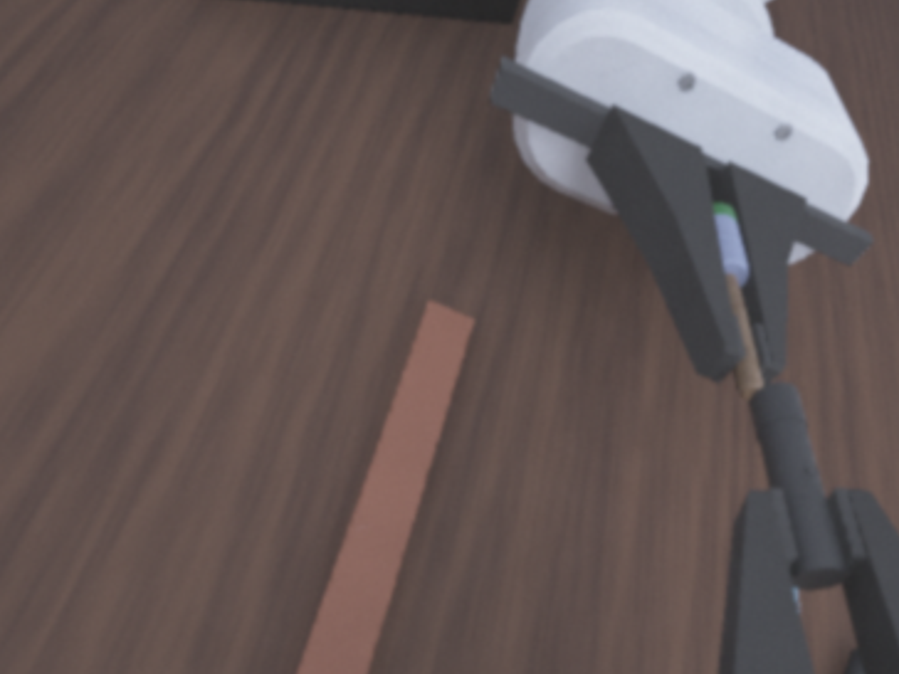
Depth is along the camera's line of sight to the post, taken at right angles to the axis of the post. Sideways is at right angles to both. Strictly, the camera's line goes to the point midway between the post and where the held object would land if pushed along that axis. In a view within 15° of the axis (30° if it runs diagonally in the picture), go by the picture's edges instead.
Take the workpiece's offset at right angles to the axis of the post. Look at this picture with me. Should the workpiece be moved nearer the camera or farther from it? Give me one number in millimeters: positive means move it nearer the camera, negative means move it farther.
-9 mm

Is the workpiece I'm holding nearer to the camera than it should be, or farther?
It's nearer than it should be.

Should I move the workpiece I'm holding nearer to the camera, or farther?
I should move it farther.

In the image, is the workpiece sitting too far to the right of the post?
Yes

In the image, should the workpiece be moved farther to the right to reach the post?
No
